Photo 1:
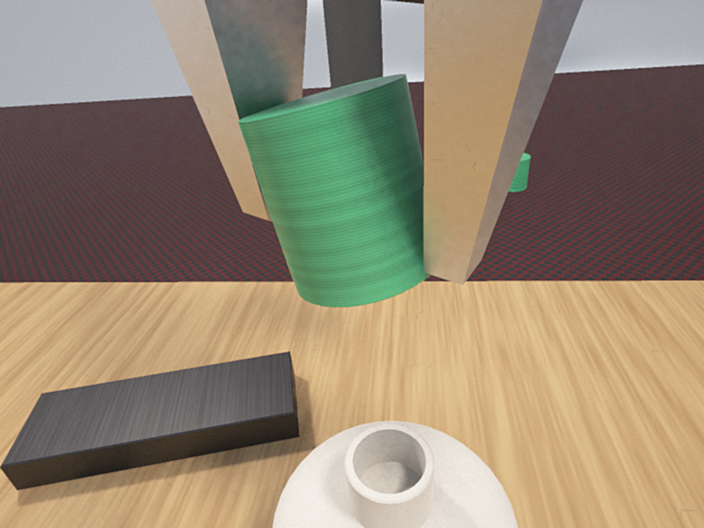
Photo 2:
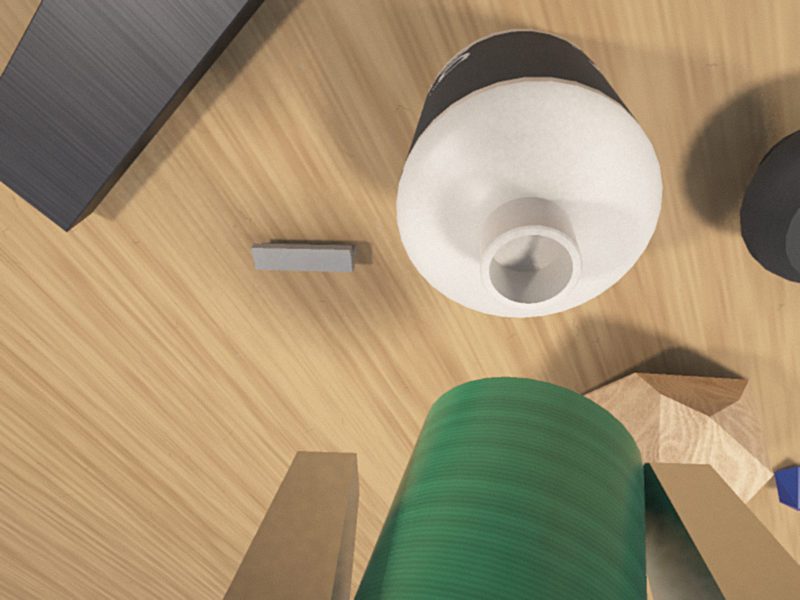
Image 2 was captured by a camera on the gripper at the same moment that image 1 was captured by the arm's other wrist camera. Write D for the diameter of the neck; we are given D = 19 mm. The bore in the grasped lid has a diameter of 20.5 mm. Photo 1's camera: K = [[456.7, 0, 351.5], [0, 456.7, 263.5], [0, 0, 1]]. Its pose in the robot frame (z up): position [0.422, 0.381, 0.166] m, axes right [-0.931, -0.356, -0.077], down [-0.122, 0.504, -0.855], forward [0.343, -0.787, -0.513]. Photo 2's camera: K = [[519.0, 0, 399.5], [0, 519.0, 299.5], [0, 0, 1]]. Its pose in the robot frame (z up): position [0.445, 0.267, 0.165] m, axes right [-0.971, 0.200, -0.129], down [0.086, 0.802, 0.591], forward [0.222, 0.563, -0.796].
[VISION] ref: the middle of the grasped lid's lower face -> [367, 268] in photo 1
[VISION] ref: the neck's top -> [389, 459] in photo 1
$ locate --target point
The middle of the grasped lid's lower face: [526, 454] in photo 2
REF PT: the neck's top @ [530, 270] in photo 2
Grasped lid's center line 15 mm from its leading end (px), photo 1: [345, 185]
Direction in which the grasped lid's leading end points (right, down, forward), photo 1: [0.25, 0.88, 0.40]
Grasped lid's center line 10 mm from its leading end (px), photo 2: [512, 530]
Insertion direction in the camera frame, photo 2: [0.13, -0.59, 0.80]
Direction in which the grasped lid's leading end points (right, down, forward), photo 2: [0.33, -0.57, 0.76]
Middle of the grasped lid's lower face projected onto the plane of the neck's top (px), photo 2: [510, 255]
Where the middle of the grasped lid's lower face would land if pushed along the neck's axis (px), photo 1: [379, 440]

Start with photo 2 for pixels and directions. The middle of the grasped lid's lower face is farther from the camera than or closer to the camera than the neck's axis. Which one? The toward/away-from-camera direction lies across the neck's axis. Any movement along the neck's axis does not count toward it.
Closer

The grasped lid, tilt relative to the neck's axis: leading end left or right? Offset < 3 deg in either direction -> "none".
Right

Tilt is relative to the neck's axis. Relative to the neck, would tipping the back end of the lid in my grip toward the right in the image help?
Yes

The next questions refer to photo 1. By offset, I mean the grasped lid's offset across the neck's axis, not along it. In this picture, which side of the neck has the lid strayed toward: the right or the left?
It has strayed toward the left.
